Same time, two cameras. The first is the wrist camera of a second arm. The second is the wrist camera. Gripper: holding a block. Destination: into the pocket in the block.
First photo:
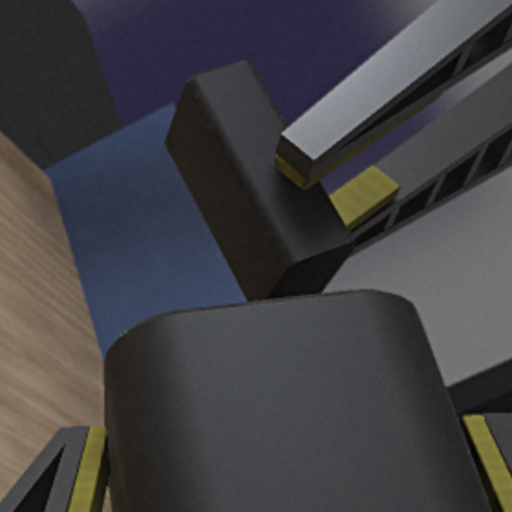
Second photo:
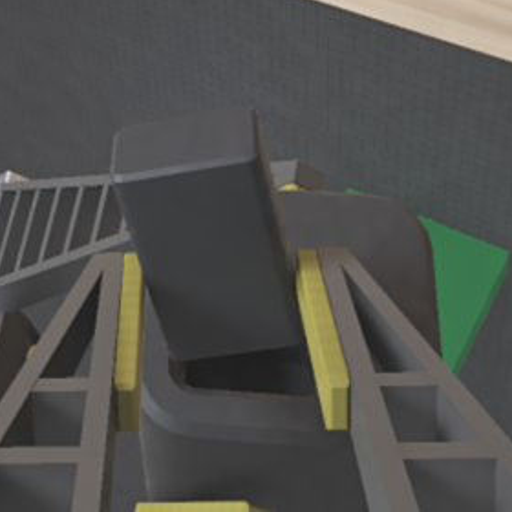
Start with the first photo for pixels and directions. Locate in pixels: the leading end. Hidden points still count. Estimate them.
[306, 285]
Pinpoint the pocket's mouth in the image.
[305, 359]
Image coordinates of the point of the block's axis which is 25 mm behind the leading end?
[216, 123]
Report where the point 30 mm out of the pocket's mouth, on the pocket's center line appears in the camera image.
[251, 171]
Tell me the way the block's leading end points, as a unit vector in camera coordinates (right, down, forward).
[0.42, 0.82, -0.38]
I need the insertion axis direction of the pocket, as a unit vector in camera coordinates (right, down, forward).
[0.16, 0.76, -0.63]
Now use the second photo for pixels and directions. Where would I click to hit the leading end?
[236, 325]
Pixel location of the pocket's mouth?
[251, 344]
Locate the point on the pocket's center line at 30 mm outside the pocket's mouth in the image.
[256, 219]
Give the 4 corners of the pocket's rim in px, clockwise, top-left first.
[184, 299], [321, 308], [322, 393], [177, 382]
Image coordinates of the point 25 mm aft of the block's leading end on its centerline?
[190, 164]
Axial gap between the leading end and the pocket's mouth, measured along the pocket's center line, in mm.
9.3 mm
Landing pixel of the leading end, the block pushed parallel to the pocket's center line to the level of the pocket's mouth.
[236, 359]
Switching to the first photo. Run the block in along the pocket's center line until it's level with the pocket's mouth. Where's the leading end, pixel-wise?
[325, 349]
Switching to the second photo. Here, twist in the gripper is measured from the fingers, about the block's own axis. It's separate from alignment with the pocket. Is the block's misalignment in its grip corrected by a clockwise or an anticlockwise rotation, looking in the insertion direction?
Anticlockwise
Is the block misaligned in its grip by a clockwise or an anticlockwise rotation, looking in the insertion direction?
Clockwise
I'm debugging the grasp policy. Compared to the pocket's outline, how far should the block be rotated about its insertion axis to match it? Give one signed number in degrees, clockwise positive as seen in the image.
5°
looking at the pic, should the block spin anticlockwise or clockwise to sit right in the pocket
clockwise
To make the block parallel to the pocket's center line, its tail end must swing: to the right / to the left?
right
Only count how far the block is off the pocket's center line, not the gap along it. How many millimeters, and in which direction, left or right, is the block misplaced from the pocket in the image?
1.8 mm, left
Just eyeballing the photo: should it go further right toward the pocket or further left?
It should go further right.
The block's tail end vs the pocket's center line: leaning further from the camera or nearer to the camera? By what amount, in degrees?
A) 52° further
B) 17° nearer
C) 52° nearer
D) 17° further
D
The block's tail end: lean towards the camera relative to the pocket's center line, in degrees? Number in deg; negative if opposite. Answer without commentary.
-17
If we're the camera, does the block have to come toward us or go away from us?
away from us
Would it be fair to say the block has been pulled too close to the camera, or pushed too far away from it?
pulled
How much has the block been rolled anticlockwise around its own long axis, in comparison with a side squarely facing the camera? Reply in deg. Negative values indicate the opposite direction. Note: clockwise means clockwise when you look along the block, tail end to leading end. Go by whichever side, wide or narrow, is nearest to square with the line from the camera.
-10
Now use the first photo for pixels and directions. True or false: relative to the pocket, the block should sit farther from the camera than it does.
True
